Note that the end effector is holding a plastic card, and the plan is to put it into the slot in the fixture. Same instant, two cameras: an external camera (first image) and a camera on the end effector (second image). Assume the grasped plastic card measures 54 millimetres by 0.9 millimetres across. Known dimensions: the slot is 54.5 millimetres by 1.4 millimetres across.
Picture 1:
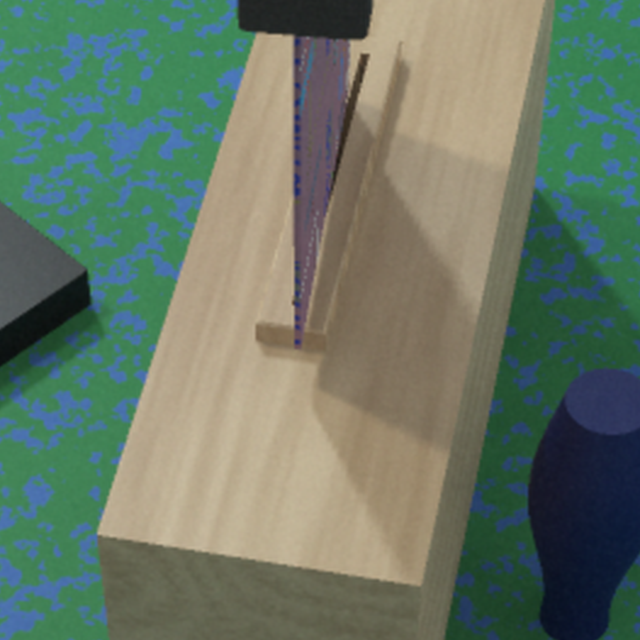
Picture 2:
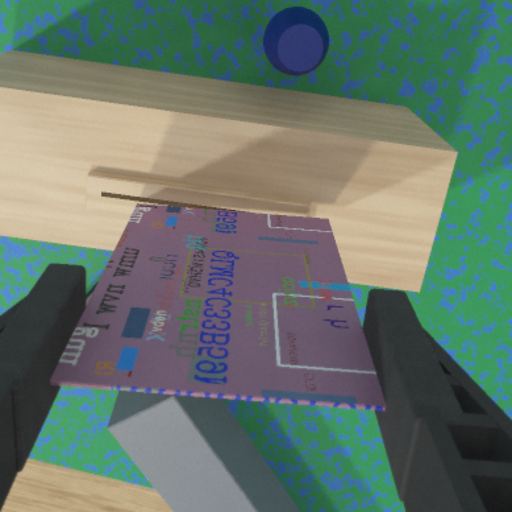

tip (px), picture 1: (323, 213)
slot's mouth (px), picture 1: (332, 173)
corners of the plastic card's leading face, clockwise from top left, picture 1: (342, 95), (348, 95), (302, 343), (295, 343)
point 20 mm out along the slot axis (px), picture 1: (333, 68)
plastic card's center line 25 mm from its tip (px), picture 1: (324, 79)
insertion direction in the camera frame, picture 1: [0.03, 0.59, 0.81]
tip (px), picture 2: (232, 212)
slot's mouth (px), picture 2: (196, 207)
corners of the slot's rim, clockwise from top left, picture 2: (104, 192), (288, 217), (288, 222), (104, 196)
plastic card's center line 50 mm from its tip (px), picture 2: (226, 293)
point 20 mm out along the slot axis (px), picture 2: (190, 233)
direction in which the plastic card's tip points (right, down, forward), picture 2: [0.02, -0.38, 0.93]
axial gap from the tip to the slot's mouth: 2 mm
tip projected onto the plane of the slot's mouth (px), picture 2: (233, 210)
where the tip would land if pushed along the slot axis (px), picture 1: (323, 222)
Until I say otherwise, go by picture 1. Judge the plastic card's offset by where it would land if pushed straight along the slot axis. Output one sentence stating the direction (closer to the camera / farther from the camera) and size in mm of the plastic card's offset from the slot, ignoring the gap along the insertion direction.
The plastic card is 10 mm closer to the camera.
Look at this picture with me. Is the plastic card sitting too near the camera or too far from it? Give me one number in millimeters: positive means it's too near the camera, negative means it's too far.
+10 mm
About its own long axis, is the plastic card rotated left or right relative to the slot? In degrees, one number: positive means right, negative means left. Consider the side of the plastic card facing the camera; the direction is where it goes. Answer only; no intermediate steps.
3
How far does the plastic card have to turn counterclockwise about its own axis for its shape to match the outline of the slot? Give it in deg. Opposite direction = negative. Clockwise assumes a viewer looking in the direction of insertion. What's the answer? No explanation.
-3
